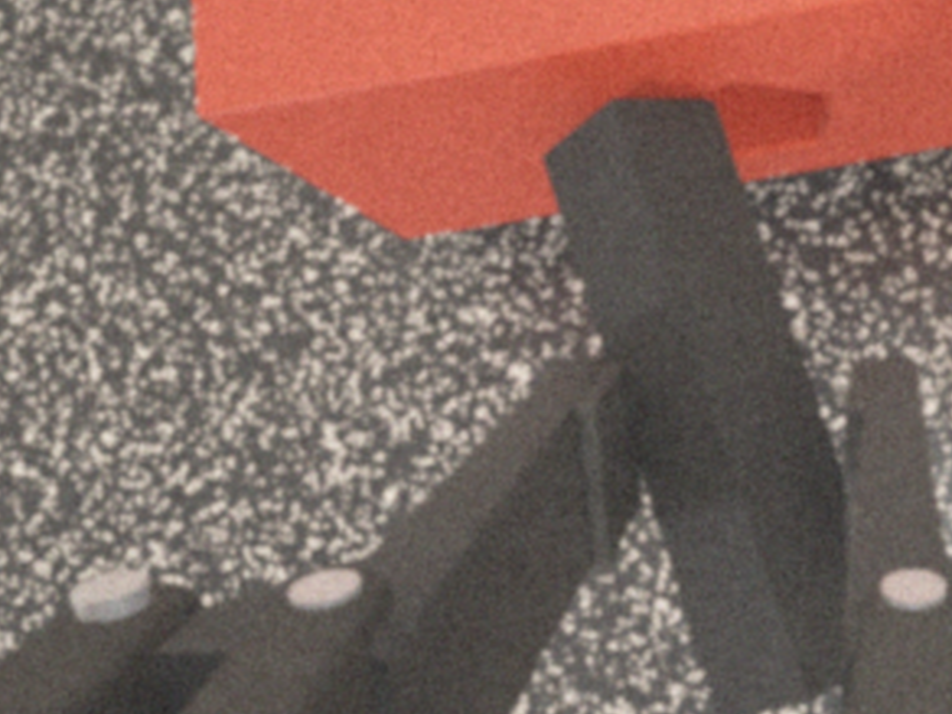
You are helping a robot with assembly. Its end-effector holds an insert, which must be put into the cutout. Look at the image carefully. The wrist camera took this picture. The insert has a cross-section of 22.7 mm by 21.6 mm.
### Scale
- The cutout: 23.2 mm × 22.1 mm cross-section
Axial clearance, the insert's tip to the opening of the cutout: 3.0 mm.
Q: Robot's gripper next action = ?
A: Swing the insert's tail end 10.8° left, pivoting on its leading end. Turn it 4.1° counterclockwise, as seen from its tail end. Shift the insert 15.7 mm right and 6.3 mm to the far side. Then slide it straight in.

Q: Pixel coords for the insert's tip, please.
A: (633, 134)

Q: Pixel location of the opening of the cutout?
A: (752, 123)

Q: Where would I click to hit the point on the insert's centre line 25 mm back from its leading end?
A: (692, 312)

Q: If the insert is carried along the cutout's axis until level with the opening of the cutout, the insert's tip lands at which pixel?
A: (630, 112)

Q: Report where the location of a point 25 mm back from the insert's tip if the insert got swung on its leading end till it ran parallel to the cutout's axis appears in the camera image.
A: (654, 321)
